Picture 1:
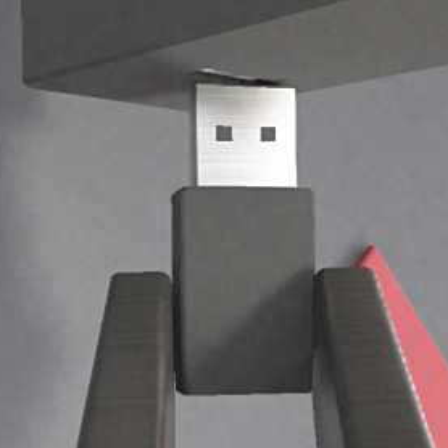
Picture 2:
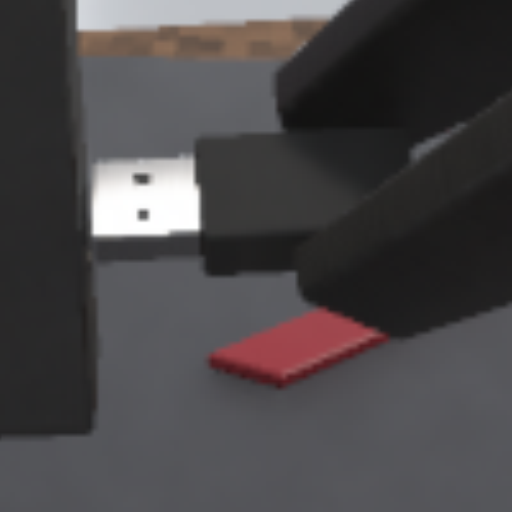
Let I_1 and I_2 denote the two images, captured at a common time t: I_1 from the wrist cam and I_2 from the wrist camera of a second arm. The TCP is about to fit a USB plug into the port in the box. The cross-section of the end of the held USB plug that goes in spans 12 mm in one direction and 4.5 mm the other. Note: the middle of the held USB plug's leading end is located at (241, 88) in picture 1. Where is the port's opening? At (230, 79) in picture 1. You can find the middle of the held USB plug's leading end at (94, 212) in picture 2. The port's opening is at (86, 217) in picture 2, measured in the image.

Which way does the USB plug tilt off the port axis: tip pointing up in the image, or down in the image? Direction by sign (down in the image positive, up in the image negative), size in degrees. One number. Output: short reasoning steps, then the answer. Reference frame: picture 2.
Tip at (94, 212)
30 mm back along its center line: (358, 196)
If it were straight, that would be at (358, 196)
The difference has a component of 0.0 px up in the image
At about 8.83 px/mm, that's 0.0 / 8.83 = 0.0 mm
Its rear end leans asin(0.0 / 30) = 0° that way
Final answer: 0

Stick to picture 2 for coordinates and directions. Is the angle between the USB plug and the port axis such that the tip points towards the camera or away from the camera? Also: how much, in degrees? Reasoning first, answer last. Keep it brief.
If it were straight, the USB plug would be seen about 88° from end-on
It's seen about 88° from end-on
Its rear end leans 88 - 88 = 0°
Final answer: 0°

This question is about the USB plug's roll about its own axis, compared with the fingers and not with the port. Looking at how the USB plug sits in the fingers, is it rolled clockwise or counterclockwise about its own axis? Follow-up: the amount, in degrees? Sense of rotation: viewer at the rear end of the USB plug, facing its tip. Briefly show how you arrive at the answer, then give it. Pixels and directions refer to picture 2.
Across its tip, its midline runs from (93, 175) to (95, 251)
Square in the fingers, that would run from (92, 168) to (95, 257)
So it's rolled about 12° clockwise
Final answer: 12° clockwise

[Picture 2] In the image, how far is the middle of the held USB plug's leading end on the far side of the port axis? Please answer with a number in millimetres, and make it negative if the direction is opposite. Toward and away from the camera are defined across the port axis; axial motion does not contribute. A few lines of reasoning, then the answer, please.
Picture 2: tip at (94, 212), port at (86, 217)
Picture 1: tip at (241, 88), port at (230, 79)
Let g be the gap along the axis, d the offset away from picture 2's camera, and s the offset downward in picture 2
s ≈ -0.5 mm
In picture 2 it looks 0.9 mm out along the axis: 1.0 g + 0.04 d = 0.9
In picture 1 it looks 1.3 mm across the axis (right is positive): 0.51 d - 0.86 s = 1.3
Solving: g = 0.8 mm, d = 1.7 mm
Final answer: 1.7

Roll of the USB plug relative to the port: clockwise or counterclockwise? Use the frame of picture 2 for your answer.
counterclockwise

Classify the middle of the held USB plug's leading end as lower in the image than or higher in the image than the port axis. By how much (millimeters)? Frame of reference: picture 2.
0.5 mm higher

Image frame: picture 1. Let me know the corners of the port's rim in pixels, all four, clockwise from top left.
(176, 75), (205, 68), (283, 83), (253, 89)

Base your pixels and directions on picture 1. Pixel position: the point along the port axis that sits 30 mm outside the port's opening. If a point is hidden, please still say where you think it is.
(231, 333)

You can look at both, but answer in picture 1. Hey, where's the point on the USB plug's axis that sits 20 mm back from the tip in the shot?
(242, 256)

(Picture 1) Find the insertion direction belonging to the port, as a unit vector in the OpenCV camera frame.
[0.00, -1.00, -0.02]

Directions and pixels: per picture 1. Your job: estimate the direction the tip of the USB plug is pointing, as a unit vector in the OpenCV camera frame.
[0.00, -1.00, -0.02]

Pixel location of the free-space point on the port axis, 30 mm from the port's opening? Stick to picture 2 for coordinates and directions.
(352, 201)

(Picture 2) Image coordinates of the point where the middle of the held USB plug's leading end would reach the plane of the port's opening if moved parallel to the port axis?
(86, 212)

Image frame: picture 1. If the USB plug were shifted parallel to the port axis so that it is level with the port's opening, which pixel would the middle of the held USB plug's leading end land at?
(241, 81)

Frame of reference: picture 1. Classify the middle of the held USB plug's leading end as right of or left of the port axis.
right

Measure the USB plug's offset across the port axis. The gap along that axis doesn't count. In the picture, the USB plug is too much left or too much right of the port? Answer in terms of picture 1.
Too much right
